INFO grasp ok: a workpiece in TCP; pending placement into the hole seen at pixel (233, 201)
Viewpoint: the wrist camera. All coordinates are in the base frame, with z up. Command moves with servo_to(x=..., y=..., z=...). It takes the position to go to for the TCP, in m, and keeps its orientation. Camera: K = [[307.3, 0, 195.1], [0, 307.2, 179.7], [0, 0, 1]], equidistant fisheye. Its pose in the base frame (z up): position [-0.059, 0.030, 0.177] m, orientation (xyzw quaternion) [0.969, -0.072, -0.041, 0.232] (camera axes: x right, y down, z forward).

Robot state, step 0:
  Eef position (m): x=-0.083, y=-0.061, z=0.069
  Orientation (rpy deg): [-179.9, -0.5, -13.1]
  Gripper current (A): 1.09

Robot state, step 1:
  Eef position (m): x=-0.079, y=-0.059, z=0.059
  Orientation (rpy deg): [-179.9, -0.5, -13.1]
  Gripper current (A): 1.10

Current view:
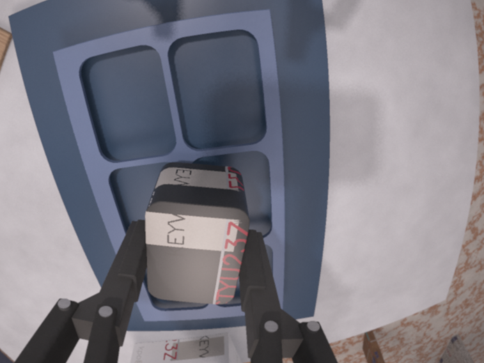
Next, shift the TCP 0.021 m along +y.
servo_to(x=-0.079, y=-0.038, z=0.059)
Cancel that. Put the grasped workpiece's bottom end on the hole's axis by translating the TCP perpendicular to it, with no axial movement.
servo_to(x=-0.059, y=-0.064, z=0.059)
